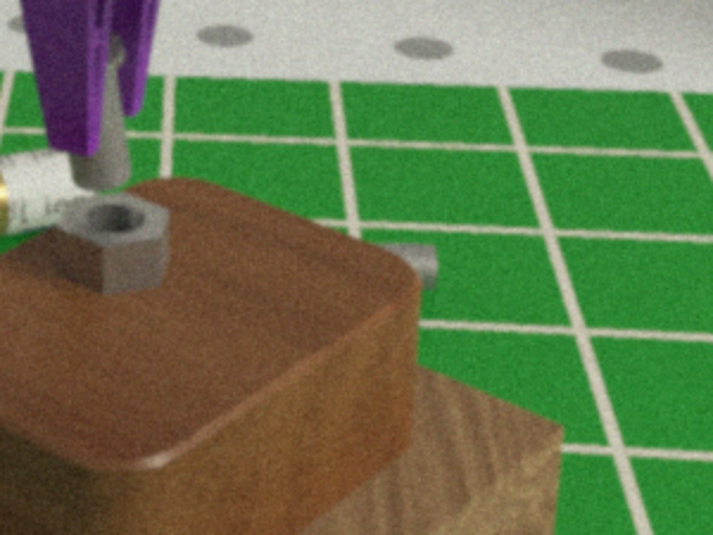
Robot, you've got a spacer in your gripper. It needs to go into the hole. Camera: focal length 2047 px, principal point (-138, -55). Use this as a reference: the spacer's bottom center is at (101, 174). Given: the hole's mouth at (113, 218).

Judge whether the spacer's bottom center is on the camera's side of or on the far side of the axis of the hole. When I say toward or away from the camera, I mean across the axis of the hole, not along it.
Far side

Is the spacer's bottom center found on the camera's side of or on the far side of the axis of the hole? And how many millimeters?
5.9 mm to the far side

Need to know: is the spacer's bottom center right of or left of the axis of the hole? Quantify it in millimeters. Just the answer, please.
2.1 mm left

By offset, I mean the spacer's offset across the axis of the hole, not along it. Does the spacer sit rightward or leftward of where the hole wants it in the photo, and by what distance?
Leftward, 2.1 mm

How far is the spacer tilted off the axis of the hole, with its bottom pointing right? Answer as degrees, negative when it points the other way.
8

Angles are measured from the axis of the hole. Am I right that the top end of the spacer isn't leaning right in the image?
Yes

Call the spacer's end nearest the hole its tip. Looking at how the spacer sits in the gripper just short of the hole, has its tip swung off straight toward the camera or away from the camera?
Its tip has swung 9° away from the camera.

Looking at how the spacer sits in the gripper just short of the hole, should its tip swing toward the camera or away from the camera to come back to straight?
Its tip should swing 9° toward the camera.
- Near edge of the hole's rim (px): (113, 233)
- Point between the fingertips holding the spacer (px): (95, 128)
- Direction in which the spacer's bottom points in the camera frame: [0.19, 0.86, 0.47]
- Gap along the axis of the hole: 5.1 mm
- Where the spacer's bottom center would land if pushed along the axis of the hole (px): (101, 201)
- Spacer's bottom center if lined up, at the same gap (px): (113, 190)
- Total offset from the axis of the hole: 6.3 mm
